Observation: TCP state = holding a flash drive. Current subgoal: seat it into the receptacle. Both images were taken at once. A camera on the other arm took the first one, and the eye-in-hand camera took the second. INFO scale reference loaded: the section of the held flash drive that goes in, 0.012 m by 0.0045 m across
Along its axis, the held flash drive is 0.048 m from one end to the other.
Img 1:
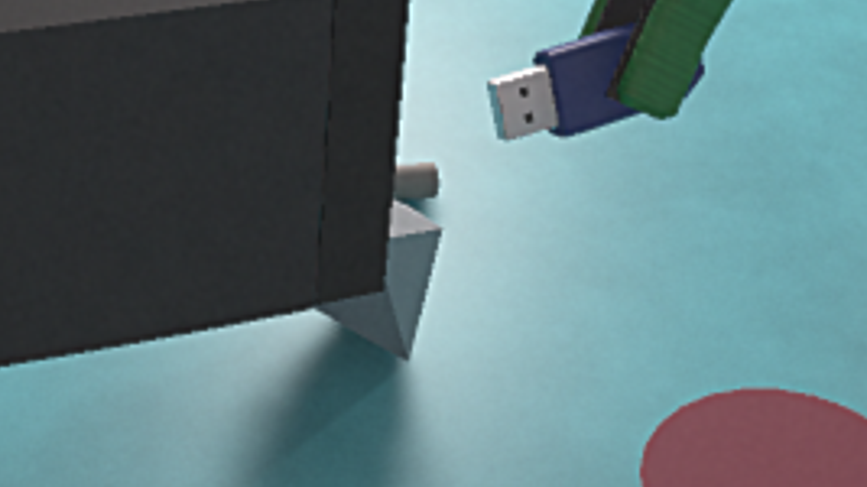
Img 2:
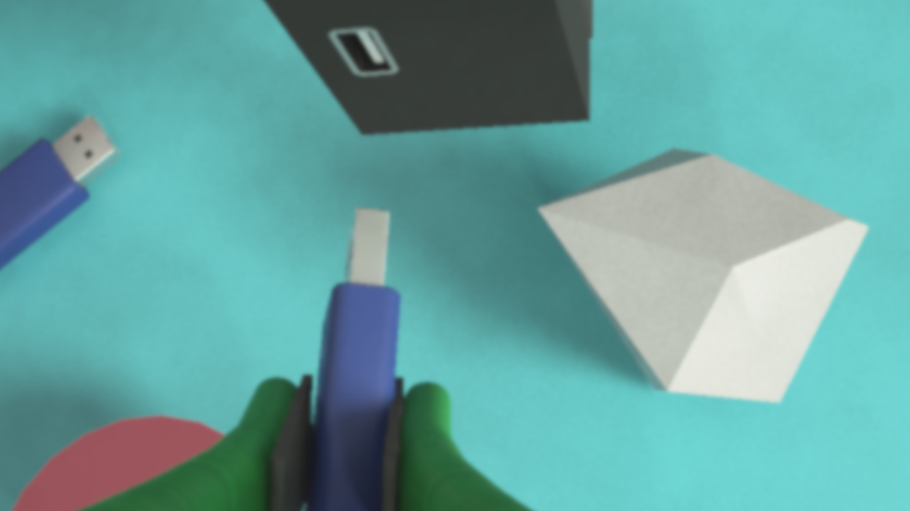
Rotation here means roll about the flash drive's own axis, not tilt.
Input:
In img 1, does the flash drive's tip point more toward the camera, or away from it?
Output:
toward

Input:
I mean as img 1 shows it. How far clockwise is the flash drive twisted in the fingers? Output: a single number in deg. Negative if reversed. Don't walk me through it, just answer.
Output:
-9

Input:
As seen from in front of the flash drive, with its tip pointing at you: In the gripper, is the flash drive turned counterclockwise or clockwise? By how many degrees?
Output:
9° counterclockwise

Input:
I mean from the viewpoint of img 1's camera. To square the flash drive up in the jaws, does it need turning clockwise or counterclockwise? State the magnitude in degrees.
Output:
9° clockwise
